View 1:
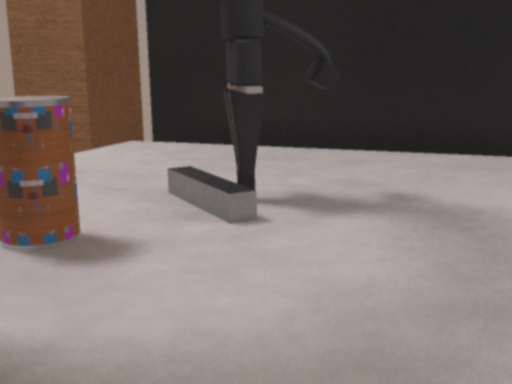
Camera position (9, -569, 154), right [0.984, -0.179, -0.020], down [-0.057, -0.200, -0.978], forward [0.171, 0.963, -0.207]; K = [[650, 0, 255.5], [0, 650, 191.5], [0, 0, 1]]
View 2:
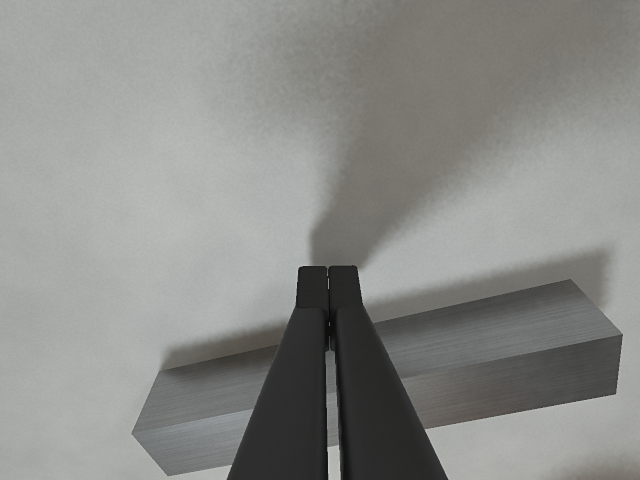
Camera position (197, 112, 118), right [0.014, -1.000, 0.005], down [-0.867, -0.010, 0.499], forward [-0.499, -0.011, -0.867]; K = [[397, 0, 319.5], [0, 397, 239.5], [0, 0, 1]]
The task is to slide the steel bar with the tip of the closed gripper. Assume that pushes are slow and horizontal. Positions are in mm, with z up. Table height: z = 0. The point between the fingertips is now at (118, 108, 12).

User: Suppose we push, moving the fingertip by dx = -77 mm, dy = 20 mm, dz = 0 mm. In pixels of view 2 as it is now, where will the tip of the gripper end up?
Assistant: (276, 432)

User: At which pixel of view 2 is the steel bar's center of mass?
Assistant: (361, 381)

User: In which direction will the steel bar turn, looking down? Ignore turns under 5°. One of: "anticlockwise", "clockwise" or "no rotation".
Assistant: anticlockwise

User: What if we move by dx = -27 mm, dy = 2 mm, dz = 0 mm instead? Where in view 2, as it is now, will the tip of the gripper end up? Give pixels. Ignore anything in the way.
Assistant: (321, 346)

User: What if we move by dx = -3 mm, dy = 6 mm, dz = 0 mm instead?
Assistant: (308, 293)

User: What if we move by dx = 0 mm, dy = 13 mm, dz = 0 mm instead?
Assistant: (288, 286)
